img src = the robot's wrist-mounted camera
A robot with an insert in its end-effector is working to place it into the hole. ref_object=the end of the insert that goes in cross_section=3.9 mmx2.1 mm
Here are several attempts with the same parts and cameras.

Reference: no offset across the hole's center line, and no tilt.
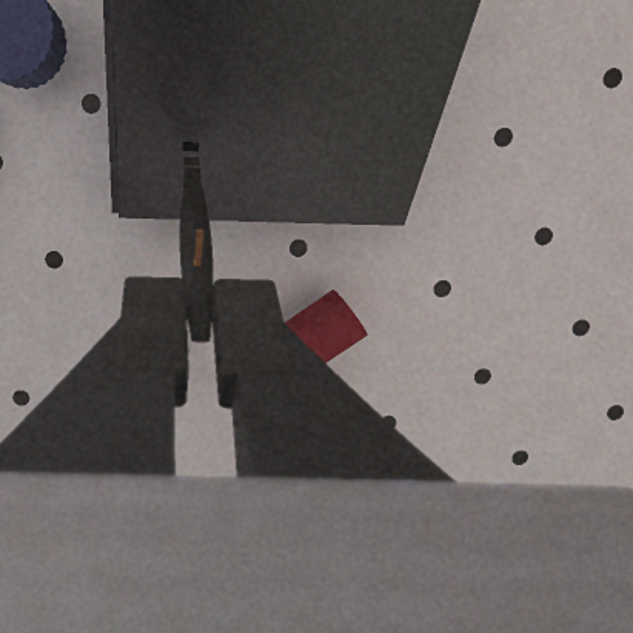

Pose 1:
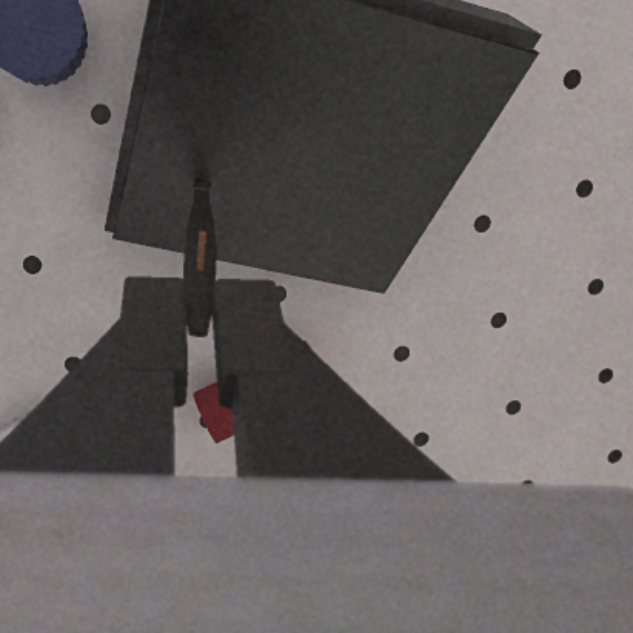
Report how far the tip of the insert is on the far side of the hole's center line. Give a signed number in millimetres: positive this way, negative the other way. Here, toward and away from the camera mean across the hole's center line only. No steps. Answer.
-0.1
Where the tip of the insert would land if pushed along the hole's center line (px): [201, 184]
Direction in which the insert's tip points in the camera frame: [0.06, -0.53, 0.85]
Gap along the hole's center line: 0.4 mm

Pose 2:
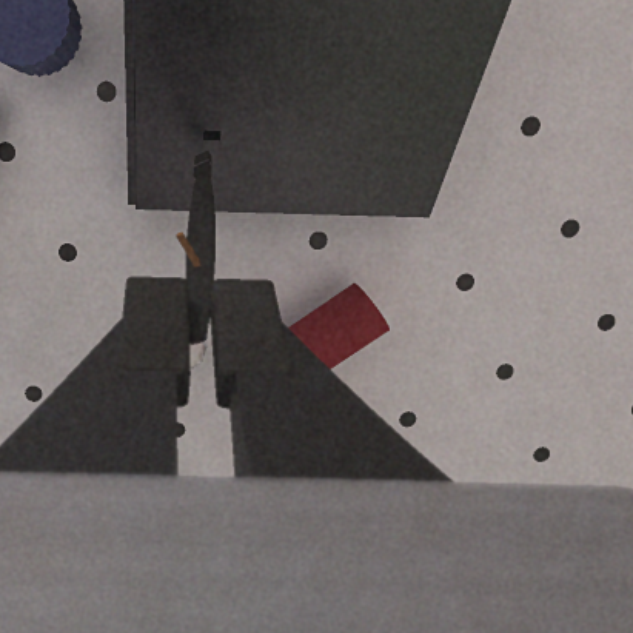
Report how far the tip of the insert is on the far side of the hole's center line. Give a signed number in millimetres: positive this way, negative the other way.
2.7
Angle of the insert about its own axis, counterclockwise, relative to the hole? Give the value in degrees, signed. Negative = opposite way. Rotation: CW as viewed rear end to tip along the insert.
29
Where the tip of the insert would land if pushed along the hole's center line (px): [202, 146]
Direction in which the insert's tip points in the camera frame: [0.06, -0.64, 0.76]
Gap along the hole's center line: 5.8 mm

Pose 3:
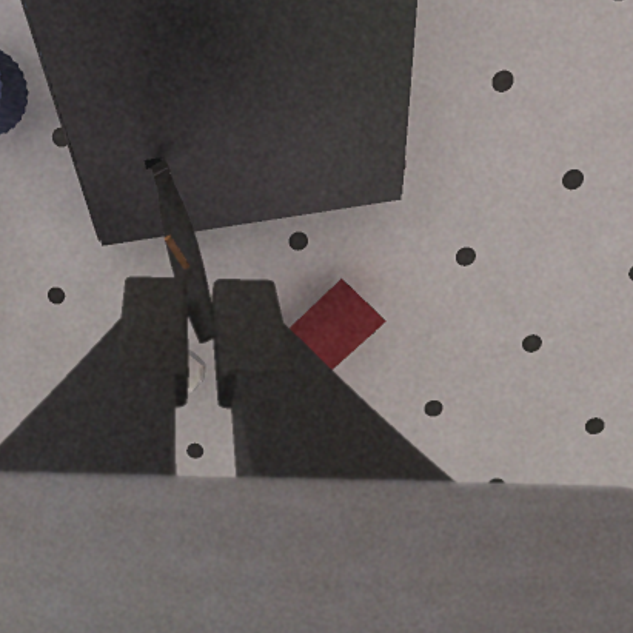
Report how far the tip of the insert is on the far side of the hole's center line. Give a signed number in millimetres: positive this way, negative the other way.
-0.8
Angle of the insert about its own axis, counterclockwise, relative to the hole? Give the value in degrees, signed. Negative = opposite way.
17
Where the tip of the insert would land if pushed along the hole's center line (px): [160, 160]
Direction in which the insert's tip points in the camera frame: [-0.13, -0.61, 0.78]
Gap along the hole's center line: 2.8 mm

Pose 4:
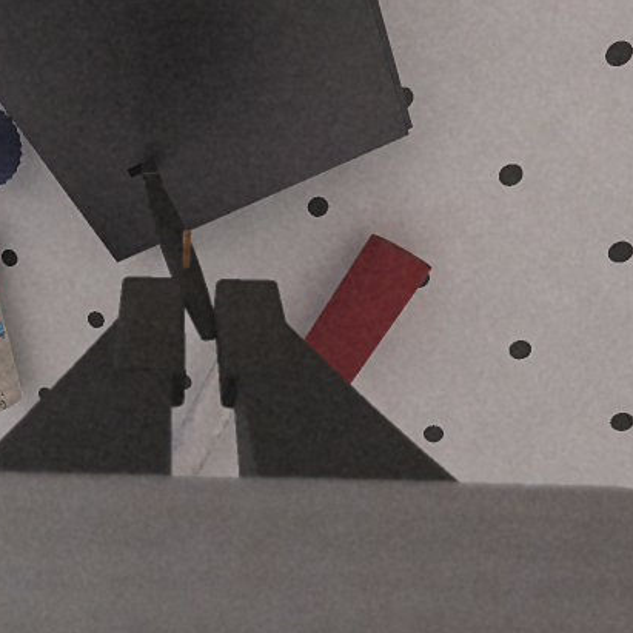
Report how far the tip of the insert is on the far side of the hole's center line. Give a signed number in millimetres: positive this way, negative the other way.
-1.2
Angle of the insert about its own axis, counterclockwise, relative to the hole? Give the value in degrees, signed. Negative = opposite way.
-30
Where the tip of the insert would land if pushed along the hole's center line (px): [147, 167]
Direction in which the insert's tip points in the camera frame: [-0.19, -0.59, 0.78]
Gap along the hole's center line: 0.5 mm

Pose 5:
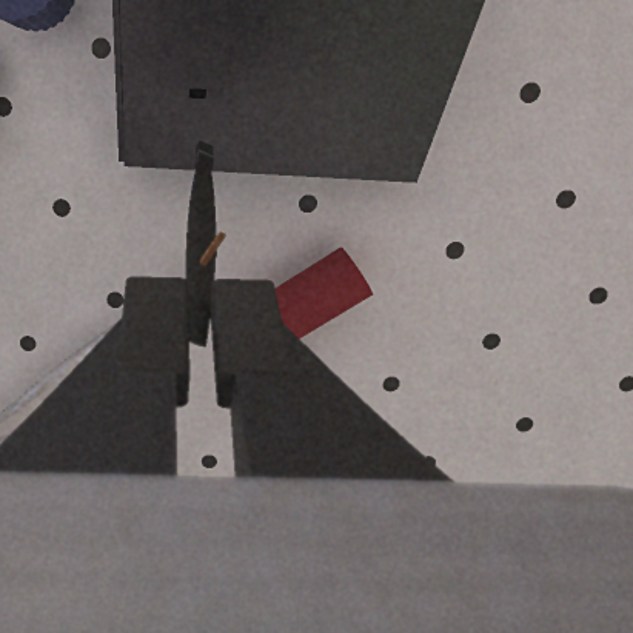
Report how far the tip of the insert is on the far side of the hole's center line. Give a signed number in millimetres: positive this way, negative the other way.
7.2
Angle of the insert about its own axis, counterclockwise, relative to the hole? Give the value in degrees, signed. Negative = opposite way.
-23
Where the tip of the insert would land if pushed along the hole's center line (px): [205, 119]
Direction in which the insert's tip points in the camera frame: [0.06, -0.68, 0.73]
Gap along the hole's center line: 14.9 mm

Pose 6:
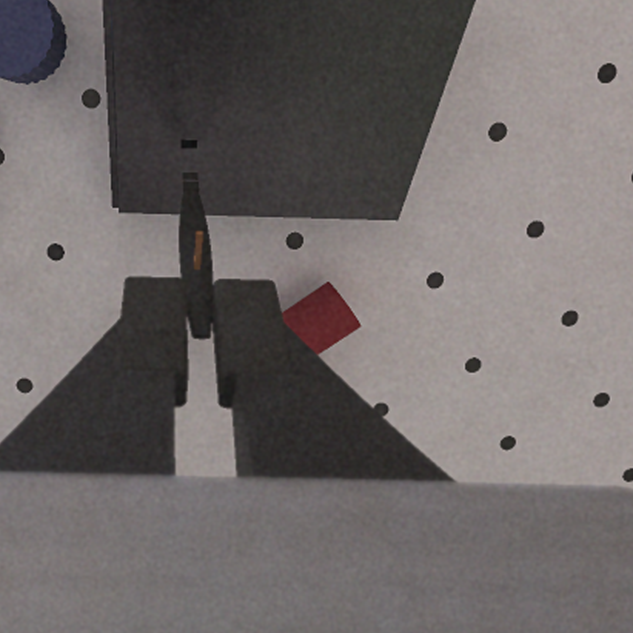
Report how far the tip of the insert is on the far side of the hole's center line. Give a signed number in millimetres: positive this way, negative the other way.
3.0
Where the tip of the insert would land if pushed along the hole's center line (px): [189, 154]
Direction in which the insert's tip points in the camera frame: [0.00, -0.57, 0.82]
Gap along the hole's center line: 12.1 mm

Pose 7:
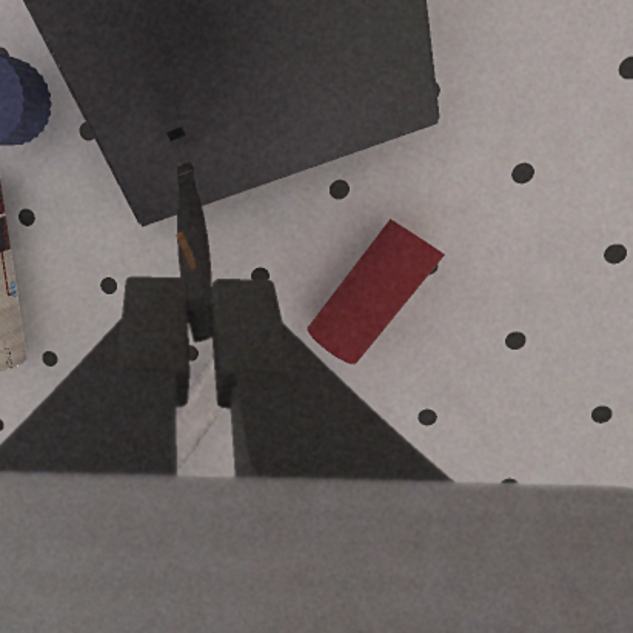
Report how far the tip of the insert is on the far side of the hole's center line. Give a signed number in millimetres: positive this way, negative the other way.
5.7
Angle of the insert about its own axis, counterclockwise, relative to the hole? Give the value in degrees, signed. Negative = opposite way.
-1
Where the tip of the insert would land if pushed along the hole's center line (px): [184, 153]
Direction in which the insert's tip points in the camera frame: [-0.02, -0.60, 0.80]
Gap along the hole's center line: 8.3 mm
